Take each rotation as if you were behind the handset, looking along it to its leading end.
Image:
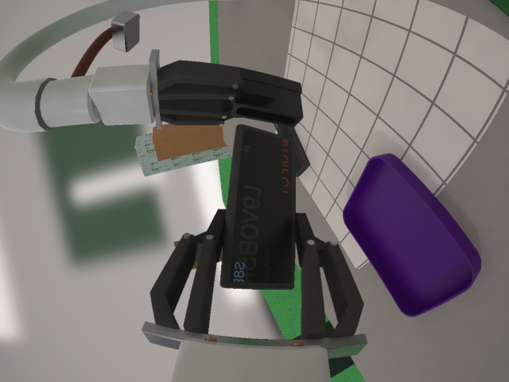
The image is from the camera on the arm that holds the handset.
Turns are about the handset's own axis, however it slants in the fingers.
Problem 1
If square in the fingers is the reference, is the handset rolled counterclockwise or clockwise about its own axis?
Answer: Clockwise
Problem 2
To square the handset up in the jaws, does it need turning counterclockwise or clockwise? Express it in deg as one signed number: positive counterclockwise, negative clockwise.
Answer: 22
